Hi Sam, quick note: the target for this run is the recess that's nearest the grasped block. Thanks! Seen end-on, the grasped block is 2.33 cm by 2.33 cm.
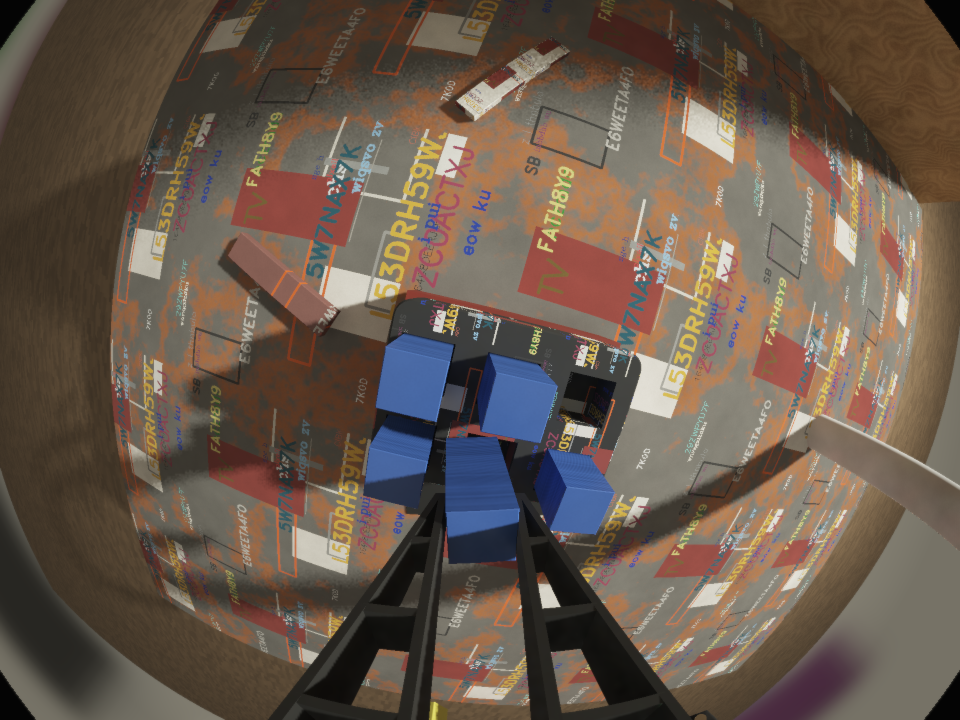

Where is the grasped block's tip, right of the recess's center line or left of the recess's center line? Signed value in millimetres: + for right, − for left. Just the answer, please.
-7.4
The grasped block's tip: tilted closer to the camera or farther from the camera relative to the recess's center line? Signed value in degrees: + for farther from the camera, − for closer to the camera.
-1
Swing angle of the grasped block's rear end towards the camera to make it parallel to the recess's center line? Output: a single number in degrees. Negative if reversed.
1
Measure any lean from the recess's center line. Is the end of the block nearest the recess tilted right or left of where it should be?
left
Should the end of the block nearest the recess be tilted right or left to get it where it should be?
right
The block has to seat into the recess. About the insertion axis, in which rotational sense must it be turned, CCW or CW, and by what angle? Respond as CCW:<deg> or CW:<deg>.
CW:14
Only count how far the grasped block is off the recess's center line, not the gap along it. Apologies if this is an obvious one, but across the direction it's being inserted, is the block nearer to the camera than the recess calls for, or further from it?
nearer
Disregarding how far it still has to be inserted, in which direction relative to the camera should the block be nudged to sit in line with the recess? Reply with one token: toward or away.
away
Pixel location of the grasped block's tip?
(471, 459)
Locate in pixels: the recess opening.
(487, 460)
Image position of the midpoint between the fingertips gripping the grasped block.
(480, 503)
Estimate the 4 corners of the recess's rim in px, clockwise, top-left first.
(468, 432), (518, 442), (505, 485), (457, 476)
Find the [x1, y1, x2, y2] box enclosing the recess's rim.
[457, 432, 518, 485]
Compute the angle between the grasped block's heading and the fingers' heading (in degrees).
6
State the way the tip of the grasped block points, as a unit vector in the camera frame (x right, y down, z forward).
[-0.08, -0.20, 0.98]
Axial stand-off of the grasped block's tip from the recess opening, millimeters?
6.1 mm
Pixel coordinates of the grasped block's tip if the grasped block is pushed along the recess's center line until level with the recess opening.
(471, 453)
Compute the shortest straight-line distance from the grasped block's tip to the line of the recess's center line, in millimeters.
8.5
